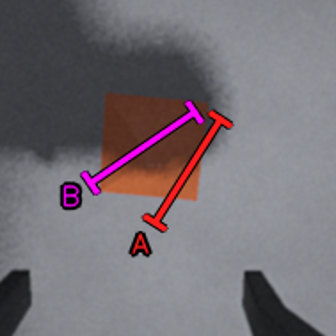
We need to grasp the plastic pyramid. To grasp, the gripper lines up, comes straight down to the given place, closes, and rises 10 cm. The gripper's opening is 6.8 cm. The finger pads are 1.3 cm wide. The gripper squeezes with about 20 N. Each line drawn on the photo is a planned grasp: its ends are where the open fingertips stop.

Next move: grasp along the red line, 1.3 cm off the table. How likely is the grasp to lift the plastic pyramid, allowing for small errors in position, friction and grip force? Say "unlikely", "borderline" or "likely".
unlikely
